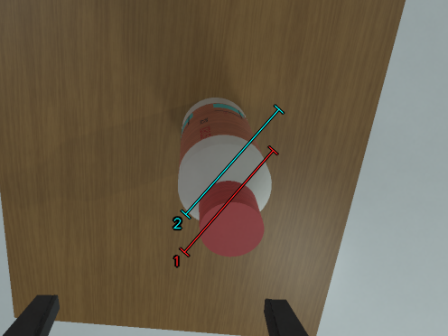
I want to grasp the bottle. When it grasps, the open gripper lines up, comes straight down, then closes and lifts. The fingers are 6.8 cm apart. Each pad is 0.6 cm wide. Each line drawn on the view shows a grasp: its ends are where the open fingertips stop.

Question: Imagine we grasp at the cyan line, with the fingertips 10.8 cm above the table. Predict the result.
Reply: A finger catches its edge, and pushes it aside.
